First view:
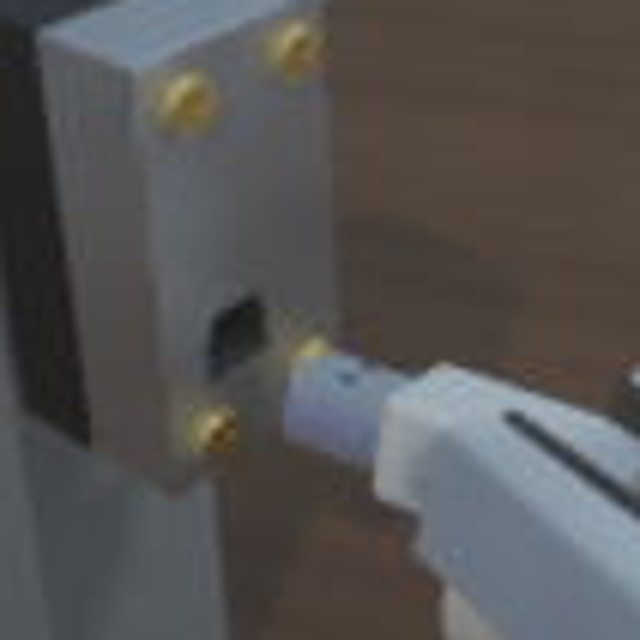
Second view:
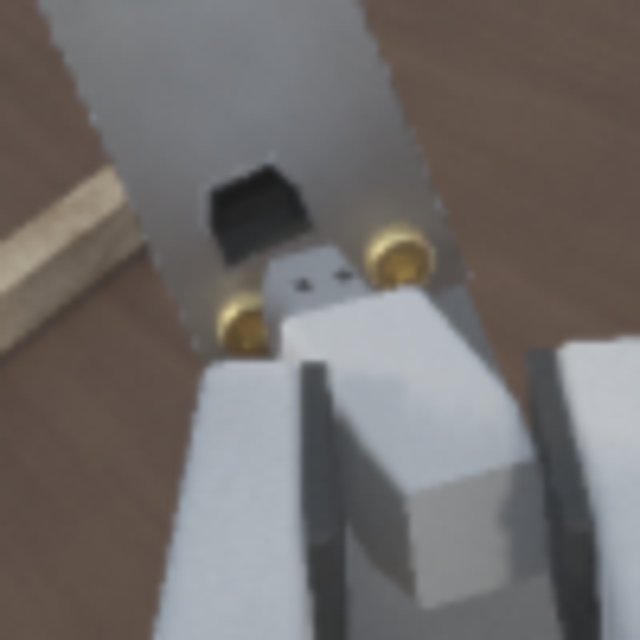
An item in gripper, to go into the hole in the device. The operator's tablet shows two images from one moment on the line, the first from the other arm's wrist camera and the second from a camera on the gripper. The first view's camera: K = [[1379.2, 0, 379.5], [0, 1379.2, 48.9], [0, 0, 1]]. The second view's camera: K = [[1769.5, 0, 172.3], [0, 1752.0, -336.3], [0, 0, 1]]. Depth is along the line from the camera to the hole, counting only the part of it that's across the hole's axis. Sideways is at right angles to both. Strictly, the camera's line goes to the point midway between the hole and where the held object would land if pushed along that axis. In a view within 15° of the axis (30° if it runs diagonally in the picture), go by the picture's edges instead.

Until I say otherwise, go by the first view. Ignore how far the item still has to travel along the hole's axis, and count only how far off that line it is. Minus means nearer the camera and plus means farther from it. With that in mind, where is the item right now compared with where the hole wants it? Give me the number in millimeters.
+4 mm
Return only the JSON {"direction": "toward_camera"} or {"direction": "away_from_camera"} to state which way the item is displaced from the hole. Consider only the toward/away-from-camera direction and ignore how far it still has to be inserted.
{"direction": "away_from_camera"}
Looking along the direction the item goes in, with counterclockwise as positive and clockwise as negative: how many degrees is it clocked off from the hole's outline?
-15°
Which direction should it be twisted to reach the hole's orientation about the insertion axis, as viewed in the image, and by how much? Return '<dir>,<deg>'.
counterclockwise,15
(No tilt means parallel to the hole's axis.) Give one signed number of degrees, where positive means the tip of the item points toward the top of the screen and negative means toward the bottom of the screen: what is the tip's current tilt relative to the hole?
-7
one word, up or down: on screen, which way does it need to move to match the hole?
up
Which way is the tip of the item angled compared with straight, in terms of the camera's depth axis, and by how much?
Toward the camera, 4°
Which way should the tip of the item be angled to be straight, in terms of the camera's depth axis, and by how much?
Away from the camera, 4°
